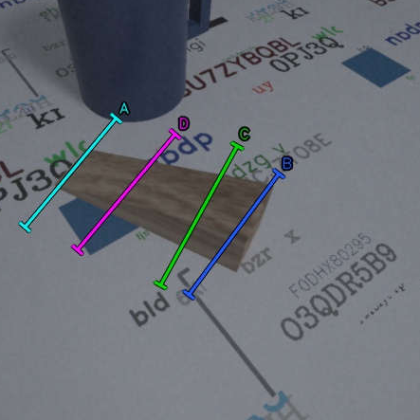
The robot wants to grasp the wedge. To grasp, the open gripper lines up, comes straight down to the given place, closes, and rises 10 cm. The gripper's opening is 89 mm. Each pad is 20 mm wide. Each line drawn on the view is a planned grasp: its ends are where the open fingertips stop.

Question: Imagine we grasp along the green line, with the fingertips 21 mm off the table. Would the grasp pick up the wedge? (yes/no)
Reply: yes
